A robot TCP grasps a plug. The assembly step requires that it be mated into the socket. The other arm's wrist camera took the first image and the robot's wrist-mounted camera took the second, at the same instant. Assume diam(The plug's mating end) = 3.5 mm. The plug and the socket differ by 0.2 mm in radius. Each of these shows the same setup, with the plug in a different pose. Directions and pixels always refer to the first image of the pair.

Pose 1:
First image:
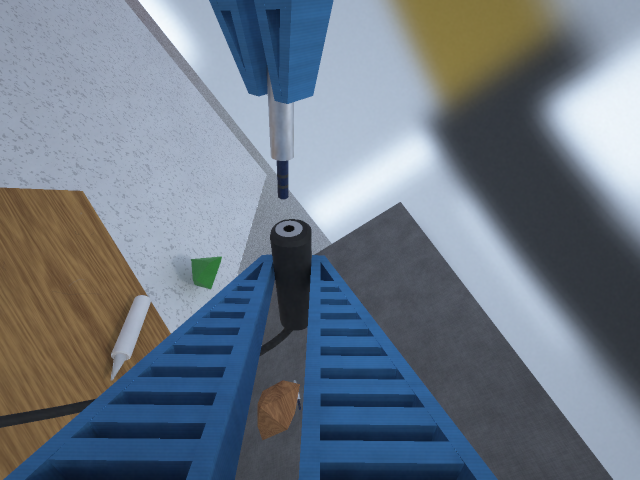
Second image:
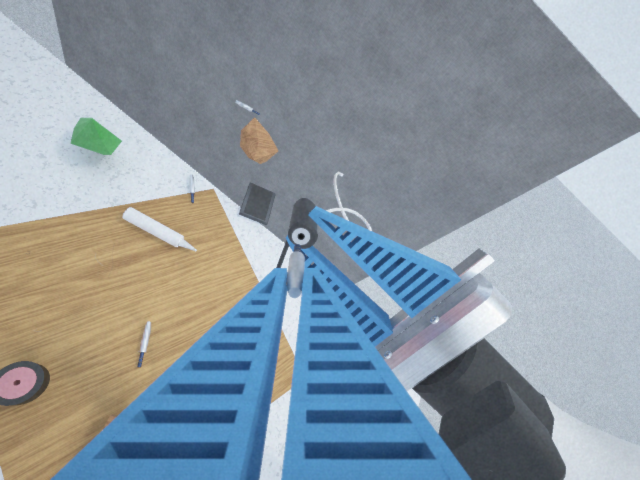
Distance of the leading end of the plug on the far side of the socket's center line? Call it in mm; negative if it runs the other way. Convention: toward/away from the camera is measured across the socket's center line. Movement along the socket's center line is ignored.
0.7
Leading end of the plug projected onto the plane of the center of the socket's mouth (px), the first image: (285, 227)

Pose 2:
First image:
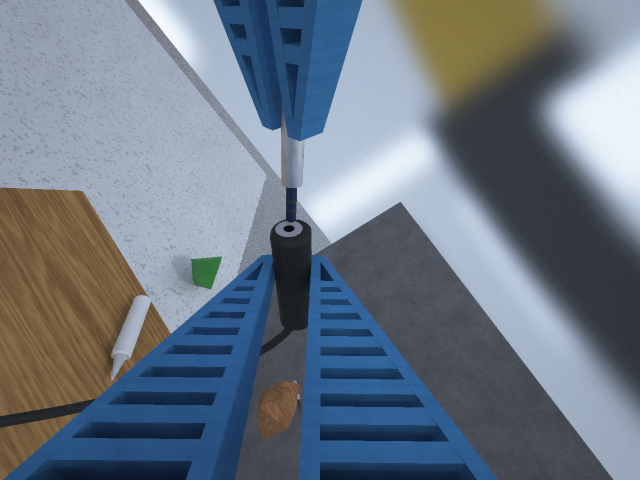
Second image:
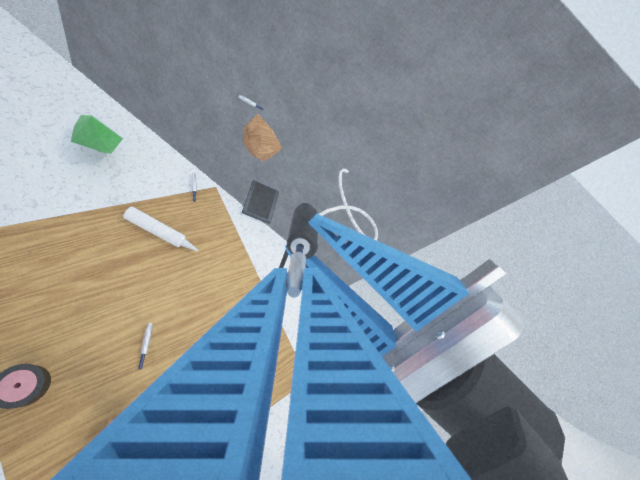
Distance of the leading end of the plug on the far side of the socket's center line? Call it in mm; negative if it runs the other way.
0.6
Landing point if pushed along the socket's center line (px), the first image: (291, 227)
